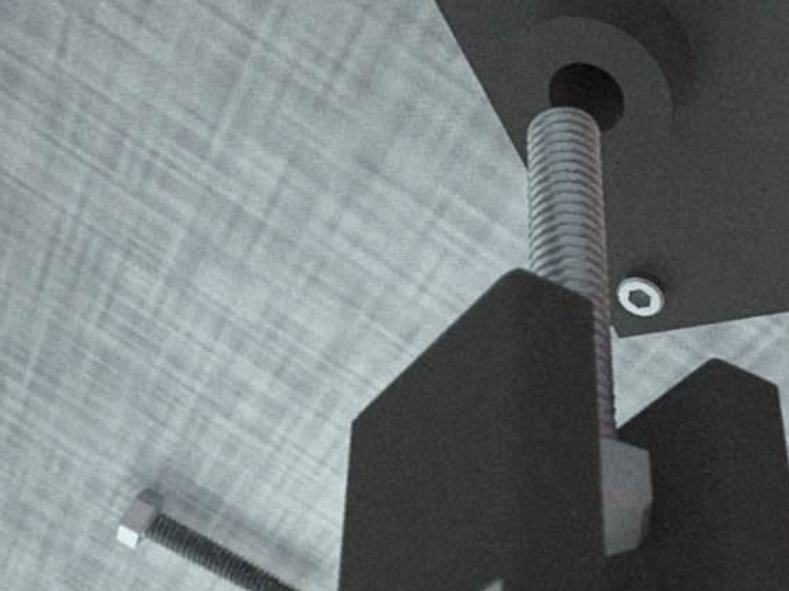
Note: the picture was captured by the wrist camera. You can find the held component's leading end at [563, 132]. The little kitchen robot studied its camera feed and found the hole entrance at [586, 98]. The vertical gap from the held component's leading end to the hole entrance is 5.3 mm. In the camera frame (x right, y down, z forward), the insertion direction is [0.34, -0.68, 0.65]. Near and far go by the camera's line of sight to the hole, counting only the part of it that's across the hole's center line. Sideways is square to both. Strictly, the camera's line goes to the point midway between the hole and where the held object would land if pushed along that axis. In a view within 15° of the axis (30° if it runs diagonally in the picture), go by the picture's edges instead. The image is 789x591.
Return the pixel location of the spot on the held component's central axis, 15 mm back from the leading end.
[568, 272]

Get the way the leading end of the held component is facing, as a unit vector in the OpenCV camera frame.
[-0.01, -0.81, 0.58]

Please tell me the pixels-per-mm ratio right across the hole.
12.0

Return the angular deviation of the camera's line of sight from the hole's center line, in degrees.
37°

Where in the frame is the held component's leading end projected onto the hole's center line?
[565, 133]

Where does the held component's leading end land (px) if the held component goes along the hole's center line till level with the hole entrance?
[584, 98]

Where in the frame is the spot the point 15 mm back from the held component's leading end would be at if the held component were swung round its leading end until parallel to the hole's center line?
[496, 243]

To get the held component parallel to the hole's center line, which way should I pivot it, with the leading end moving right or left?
right

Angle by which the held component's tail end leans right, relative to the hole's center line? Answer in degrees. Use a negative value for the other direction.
+22
